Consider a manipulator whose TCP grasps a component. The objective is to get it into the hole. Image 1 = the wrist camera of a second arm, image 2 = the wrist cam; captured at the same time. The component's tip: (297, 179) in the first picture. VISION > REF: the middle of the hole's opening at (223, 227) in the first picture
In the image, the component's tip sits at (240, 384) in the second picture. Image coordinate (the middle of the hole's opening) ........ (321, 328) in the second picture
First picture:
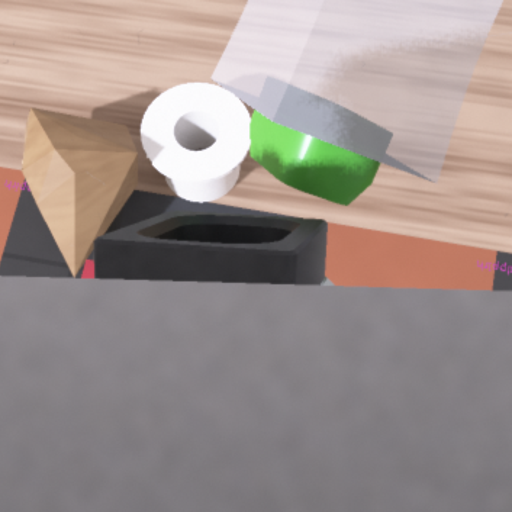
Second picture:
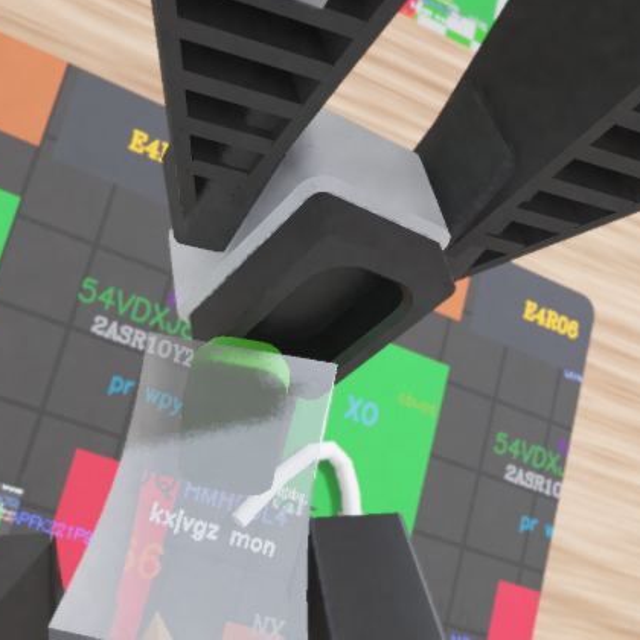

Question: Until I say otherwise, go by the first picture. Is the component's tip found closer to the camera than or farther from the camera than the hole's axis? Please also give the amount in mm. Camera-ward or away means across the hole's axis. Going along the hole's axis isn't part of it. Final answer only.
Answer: Farther, 8 mm
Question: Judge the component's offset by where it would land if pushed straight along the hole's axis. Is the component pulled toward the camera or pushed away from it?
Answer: pushed
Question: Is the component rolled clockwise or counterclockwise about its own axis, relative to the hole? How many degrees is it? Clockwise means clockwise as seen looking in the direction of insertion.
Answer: Counterclockwise, 32°
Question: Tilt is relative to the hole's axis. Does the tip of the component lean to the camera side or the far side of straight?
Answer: It leans to the far side, by 5°.
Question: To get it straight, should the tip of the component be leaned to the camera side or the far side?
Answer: Lean it 5° to the camera side.
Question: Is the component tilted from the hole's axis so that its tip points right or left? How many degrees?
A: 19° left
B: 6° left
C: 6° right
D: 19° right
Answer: A
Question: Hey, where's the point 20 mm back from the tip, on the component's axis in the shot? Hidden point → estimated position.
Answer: (365, 11)
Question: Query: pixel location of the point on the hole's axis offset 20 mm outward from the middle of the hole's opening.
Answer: (226, 39)
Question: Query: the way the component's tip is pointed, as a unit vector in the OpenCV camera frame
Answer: [-0.37, 0.85, 0.37]
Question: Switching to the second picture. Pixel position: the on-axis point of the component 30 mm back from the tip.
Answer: (197, 593)
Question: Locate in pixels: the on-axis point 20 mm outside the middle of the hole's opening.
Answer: (356, 471)
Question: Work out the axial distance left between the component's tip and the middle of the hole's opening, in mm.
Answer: 5 mm
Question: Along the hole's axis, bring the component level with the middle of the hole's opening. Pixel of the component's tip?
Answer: (235, 351)
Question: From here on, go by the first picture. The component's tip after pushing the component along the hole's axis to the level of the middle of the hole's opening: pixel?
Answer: (296, 222)
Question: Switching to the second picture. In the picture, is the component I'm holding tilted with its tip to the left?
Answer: No
